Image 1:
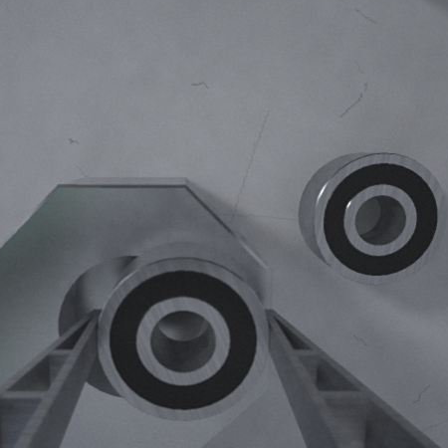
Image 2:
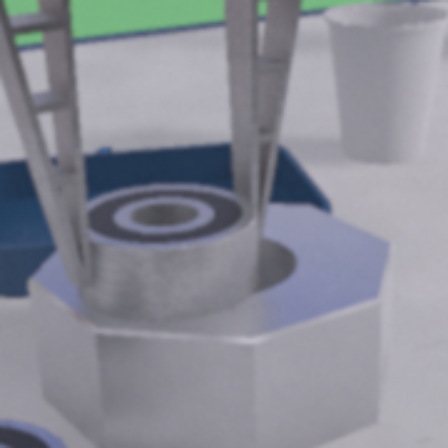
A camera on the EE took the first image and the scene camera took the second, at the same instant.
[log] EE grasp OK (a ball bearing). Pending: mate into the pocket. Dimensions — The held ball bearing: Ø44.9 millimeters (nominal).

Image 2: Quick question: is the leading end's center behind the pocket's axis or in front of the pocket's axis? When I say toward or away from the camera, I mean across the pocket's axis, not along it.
in front

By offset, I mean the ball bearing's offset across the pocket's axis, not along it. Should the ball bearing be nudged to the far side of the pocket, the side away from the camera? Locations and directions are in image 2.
Yes

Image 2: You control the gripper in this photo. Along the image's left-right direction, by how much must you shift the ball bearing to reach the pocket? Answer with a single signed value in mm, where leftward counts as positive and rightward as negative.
-10.7 mm
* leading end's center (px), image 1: (183, 314)
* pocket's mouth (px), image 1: (133, 329)
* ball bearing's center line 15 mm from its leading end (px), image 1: (183, 336)
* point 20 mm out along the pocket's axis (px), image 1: (124, 362)
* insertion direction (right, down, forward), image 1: [0.00, -0.14, 0.99]
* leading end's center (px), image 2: (168, 282)
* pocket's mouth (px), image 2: (209, 263)
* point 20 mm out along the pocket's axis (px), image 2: (206, 189)
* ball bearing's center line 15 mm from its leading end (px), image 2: (164, 226)
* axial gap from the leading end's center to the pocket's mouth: 0.2 mm
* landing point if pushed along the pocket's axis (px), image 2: (168, 283)
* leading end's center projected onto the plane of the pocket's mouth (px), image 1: (183, 314)
